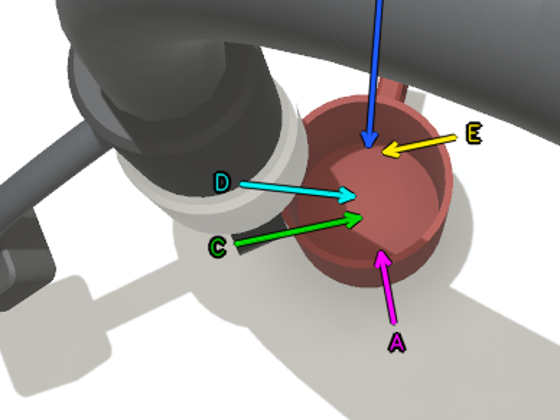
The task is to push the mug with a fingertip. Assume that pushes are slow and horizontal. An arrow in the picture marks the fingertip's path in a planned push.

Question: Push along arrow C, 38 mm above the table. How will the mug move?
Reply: It slides, and turns counterclockwise by about 10° (seen from above).
